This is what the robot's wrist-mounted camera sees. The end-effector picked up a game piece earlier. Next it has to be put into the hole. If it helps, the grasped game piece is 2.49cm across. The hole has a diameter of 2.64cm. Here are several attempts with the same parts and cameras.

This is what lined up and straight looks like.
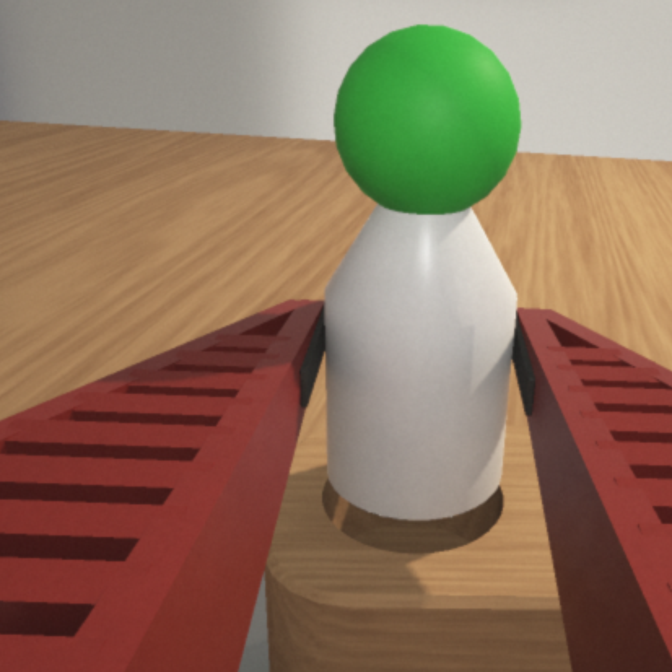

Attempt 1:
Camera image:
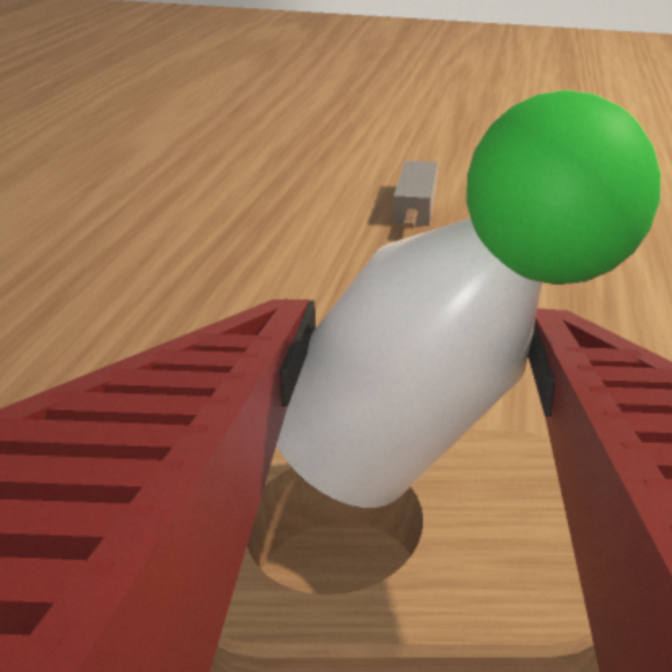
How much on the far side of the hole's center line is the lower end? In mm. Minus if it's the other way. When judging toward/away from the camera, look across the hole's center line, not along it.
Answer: +5
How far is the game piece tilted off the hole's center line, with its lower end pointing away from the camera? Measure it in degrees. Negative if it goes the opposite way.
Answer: +6
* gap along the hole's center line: 12 mm

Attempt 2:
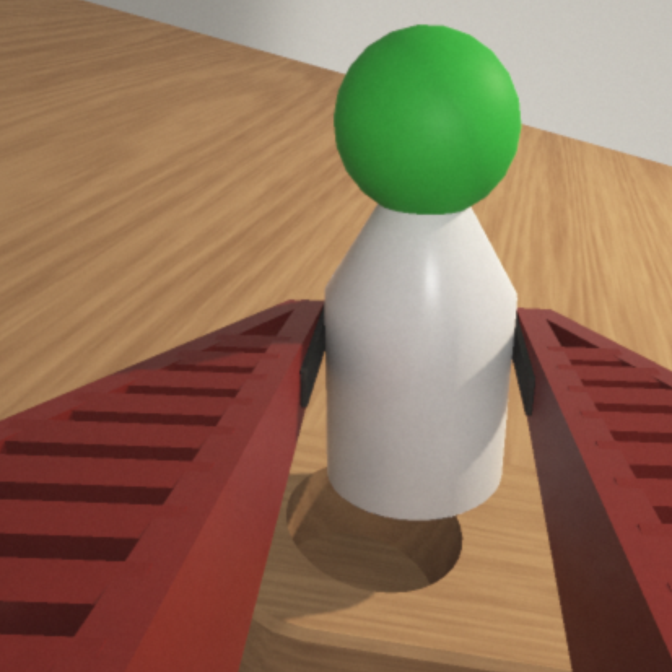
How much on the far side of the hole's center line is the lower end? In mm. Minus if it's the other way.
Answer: +2
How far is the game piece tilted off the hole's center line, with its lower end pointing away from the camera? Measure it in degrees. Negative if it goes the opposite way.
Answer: -3
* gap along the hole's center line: 10 mm

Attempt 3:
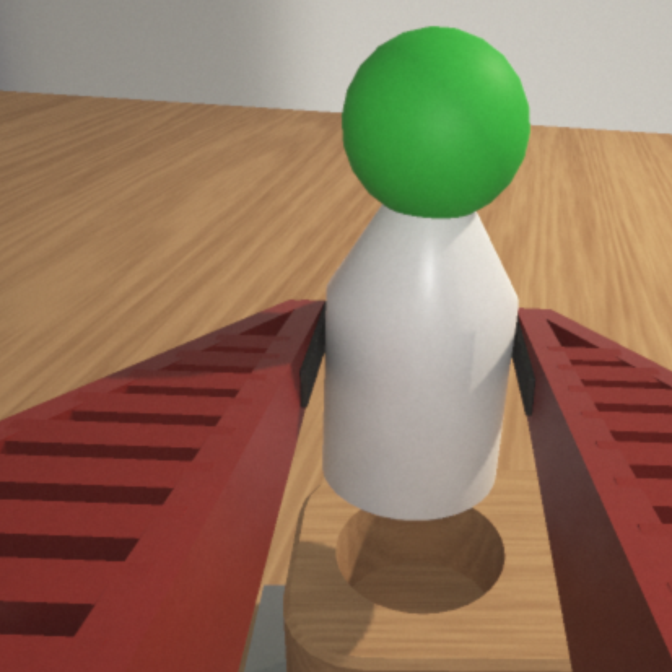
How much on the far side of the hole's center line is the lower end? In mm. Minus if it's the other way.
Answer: -2
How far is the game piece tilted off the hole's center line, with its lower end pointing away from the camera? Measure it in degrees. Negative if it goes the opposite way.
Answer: -2
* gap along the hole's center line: 17 mm

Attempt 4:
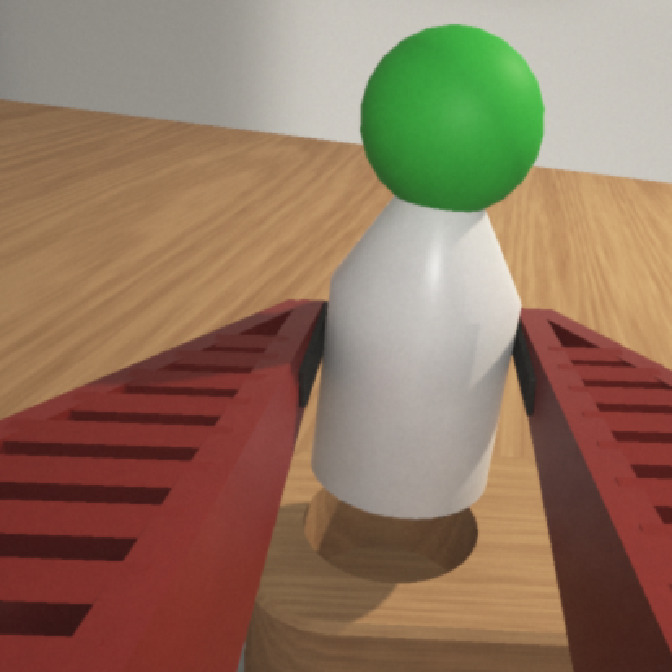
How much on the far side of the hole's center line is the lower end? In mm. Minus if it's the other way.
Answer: -3
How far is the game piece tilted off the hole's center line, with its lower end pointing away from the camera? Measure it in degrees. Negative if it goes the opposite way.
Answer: -3
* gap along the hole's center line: 11 mm

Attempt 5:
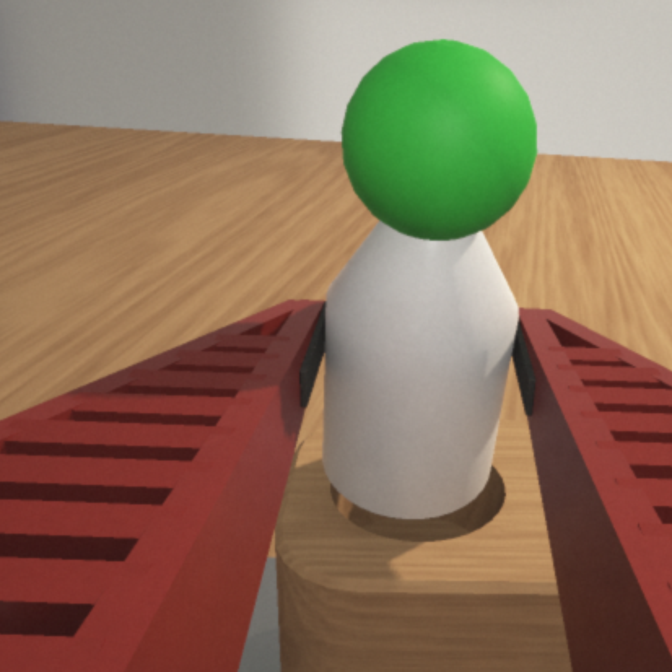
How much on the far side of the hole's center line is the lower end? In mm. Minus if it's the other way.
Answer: 0
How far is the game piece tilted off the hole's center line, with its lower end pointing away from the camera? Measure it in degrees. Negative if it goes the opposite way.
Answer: +10
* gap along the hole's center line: 5 mm

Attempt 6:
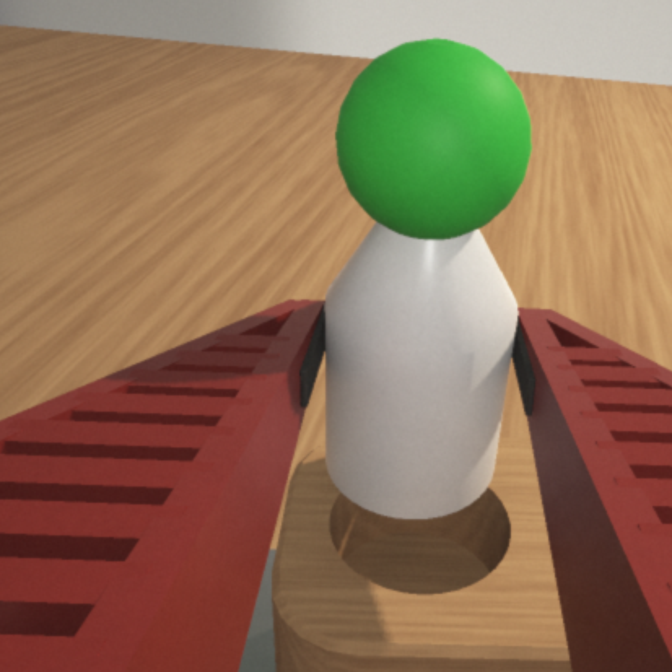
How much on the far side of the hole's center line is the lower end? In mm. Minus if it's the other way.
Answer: +6
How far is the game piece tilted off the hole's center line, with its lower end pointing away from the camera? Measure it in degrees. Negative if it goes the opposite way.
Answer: +3
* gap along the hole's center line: 6 mm

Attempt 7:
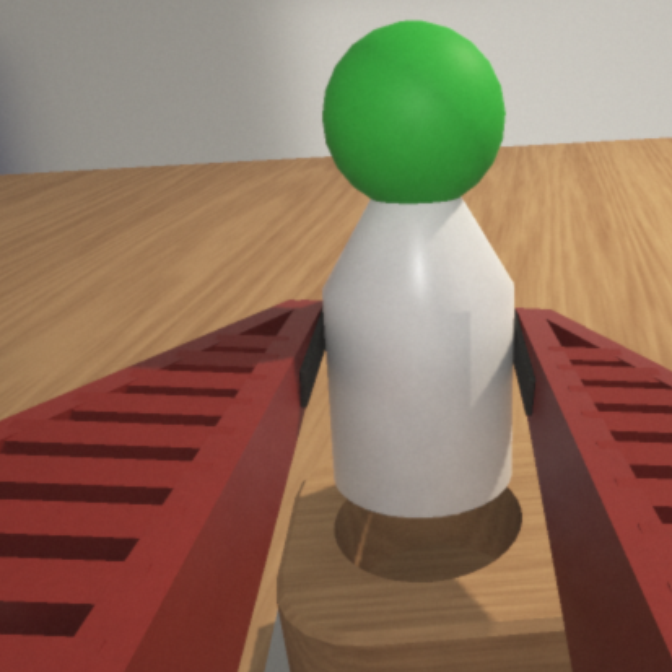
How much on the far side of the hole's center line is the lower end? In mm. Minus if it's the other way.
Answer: +3
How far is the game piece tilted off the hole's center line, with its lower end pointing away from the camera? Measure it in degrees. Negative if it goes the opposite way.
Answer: -5
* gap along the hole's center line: 6 mm
